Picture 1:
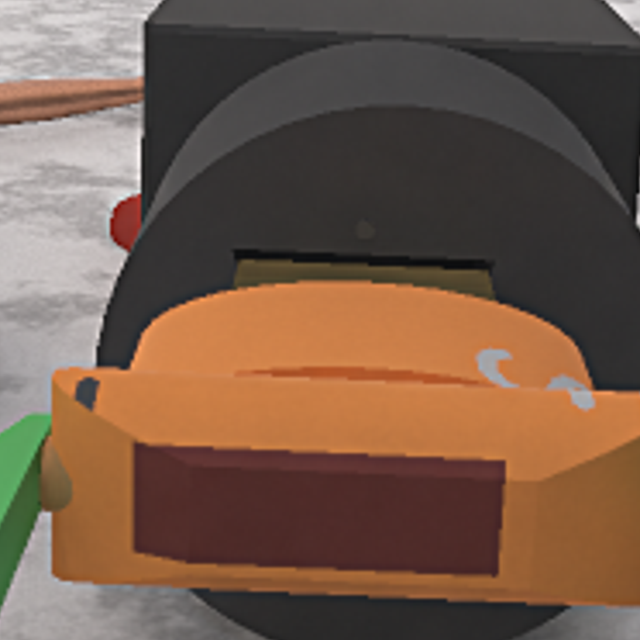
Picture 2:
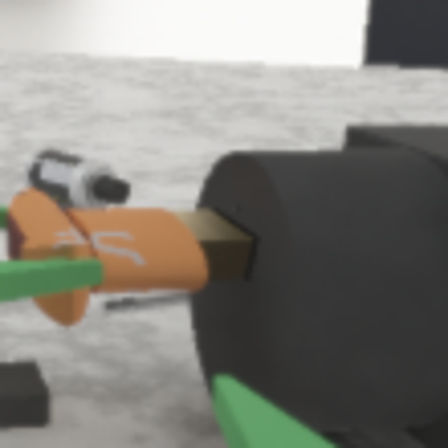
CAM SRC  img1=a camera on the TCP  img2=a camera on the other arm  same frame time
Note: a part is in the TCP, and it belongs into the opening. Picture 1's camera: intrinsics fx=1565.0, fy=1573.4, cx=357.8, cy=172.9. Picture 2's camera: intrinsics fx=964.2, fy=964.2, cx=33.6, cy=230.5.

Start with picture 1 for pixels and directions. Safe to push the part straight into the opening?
Yes. It's lined up and straight, so slide it straight in.
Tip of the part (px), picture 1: (361, 308)
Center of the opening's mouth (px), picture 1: (361, 306)
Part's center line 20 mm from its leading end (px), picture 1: (361, 380)
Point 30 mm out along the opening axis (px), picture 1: (362, 421)
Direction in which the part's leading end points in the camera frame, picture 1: [0.00, -0.25, 0.97]
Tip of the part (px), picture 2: (229, 244)
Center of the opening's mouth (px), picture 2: (233, 244)
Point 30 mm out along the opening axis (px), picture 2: (104, 249)
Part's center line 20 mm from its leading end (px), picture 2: (144, 247)
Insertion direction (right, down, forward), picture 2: [0.98, -0.03, 0.18]
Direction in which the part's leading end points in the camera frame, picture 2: [0.98, -0.03, 0.18]
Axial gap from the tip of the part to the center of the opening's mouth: 0.8 mm
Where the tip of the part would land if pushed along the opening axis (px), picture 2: (233, 244)
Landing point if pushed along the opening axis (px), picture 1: (361, 305)

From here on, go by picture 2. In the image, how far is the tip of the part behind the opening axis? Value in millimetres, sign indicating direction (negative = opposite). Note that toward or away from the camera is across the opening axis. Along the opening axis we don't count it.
0.0
